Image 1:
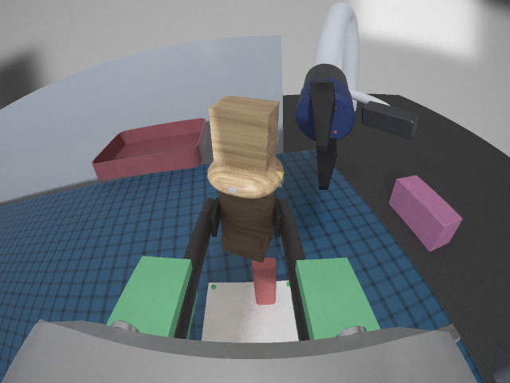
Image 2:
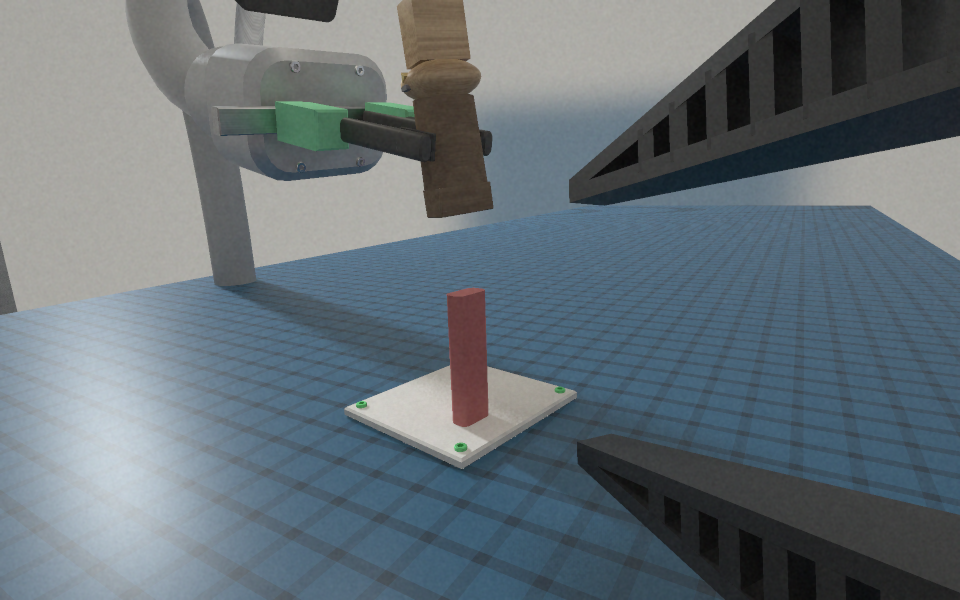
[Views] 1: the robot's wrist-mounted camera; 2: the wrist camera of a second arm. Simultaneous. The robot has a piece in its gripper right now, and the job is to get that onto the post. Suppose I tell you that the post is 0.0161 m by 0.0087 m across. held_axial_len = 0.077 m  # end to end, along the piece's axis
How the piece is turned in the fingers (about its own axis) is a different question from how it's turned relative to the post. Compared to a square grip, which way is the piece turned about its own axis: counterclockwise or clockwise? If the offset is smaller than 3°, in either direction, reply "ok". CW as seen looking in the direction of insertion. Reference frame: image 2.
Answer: clockwise
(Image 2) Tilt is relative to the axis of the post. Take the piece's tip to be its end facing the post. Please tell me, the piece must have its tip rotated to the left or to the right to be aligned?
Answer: To the left.
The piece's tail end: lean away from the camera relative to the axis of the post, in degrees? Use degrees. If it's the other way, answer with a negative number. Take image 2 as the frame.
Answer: 0.4
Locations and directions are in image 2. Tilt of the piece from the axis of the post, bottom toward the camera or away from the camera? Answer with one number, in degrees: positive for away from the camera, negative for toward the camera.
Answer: -0.4
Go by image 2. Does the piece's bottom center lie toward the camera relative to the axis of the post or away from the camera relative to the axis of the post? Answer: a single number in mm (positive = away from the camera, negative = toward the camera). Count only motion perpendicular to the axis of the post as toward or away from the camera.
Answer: 12.9
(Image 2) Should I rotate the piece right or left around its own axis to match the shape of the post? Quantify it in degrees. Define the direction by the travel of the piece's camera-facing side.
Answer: right, 19.9°
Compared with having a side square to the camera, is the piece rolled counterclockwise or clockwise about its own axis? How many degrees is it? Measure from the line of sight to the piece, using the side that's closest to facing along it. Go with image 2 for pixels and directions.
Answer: counterclockwise, 26.1°
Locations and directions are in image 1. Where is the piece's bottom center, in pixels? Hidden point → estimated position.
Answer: (246, 245)
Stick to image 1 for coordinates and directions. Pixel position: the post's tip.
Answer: (263, 263)
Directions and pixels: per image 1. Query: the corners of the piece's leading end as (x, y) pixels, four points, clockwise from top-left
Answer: (233, 230), (271, 240), (262, 263), (221, 250)
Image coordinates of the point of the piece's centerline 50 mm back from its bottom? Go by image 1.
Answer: (245, 169)
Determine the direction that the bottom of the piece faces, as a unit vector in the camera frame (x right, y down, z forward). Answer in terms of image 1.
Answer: [-0.01, 0.76, 0.65]
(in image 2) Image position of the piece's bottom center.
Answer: (460, 213)
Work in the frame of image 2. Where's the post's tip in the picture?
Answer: (466, 292)
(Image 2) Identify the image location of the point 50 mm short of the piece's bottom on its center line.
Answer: (440, 79)
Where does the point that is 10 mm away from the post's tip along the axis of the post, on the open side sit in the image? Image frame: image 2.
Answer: (465, 266)
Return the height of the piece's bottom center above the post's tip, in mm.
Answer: 29.2 mm
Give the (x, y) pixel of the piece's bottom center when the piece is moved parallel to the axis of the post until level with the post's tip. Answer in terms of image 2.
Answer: (463, 285)
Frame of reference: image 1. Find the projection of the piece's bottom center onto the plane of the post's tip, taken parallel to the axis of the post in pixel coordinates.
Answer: (250, 275)
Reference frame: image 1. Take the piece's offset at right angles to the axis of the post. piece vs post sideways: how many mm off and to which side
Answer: 9.2 mm, left
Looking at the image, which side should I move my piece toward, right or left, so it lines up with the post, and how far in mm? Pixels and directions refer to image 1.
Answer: Right, 9.2 mm
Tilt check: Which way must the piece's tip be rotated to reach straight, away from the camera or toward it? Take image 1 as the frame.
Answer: The tip must be rotated 4.9° toward the camera.
